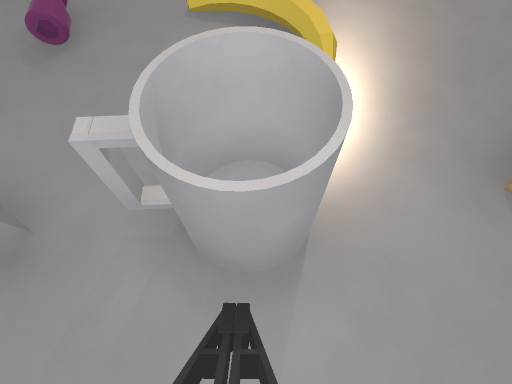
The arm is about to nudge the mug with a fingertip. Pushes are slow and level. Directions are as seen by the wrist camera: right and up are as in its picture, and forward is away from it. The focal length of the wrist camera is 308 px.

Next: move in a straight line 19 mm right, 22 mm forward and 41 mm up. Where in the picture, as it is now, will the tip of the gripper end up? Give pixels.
(278, 209)

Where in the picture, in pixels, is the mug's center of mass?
(234, 176)

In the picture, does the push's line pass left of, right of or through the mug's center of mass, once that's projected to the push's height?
Right of it

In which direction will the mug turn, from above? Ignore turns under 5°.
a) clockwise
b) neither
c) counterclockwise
c
